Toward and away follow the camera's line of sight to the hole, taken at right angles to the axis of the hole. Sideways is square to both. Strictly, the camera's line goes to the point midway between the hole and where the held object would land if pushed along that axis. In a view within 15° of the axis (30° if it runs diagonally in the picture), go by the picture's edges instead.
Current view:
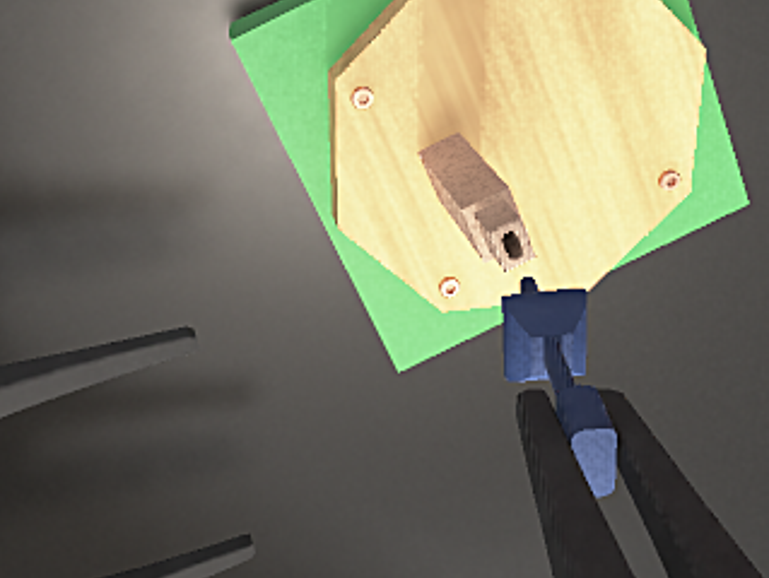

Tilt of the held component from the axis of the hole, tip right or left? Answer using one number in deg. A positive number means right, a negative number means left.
10
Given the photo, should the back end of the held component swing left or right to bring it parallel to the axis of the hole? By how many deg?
10° right
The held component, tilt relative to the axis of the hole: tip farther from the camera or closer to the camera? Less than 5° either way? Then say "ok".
ok
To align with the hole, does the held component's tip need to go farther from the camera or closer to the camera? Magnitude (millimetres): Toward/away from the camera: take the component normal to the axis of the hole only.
3.2 mm closer
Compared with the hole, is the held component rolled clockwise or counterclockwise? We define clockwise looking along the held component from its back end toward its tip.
Clockwise
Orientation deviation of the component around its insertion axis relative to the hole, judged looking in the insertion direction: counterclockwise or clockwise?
clockwise
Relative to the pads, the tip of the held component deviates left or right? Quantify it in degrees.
0°
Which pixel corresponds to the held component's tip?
[527, 289]
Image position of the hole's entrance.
[512, 245]
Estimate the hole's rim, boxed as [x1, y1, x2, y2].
[502, 231, 523, 259]
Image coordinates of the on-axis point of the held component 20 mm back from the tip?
[551, 353]
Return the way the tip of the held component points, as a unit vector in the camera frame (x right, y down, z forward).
[0.00, -0.47, 0.88]
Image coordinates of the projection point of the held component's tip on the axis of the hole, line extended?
[532, 269]
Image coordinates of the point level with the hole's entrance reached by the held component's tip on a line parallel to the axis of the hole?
[508, 265]
